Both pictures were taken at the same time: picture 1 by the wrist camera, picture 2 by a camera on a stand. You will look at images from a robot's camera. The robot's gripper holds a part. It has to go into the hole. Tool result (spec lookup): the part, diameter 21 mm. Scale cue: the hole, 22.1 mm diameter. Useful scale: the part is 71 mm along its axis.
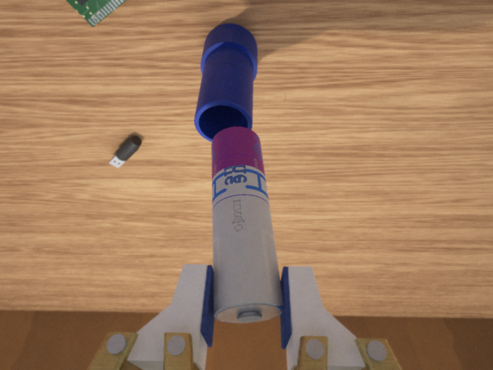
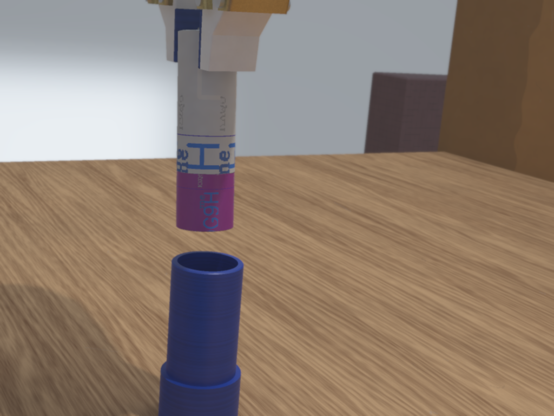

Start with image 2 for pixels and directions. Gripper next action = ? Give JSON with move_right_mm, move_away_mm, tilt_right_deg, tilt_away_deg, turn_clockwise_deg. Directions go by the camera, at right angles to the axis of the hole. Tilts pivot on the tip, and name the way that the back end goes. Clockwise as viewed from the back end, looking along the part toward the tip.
{"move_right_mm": 1.9, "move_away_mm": -5.9, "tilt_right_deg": 3, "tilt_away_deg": -5, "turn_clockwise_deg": 0}
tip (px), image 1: (236, 144)
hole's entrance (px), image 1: (223, 124)
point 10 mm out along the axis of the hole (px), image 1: (221, 140)
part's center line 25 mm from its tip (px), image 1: (239, 191)
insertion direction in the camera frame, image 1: [0.03, -0.80, 0.60]
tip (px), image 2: (204, 227)
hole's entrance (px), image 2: (207, 261)
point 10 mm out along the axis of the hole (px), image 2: (209, 235)
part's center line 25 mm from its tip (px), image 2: (205, 159)
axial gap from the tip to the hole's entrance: 11.2 mm
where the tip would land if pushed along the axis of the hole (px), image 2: (202, 256)
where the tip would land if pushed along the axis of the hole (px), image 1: (237, 126)
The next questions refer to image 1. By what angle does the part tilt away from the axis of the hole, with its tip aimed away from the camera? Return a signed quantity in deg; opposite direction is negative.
1
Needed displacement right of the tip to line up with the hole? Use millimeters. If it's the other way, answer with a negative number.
-6.2
